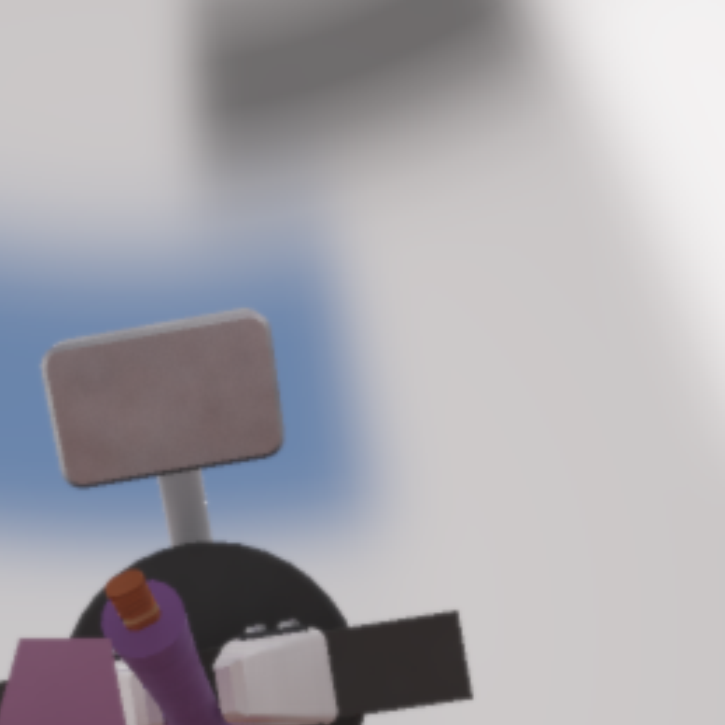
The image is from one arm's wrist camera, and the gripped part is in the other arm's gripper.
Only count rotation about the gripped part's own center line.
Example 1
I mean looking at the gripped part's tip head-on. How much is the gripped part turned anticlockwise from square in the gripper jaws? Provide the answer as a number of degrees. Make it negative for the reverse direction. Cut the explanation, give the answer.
17
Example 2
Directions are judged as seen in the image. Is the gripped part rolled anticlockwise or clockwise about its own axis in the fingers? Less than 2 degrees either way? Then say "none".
anticlockwise
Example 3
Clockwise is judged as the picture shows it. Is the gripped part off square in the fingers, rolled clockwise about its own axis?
no
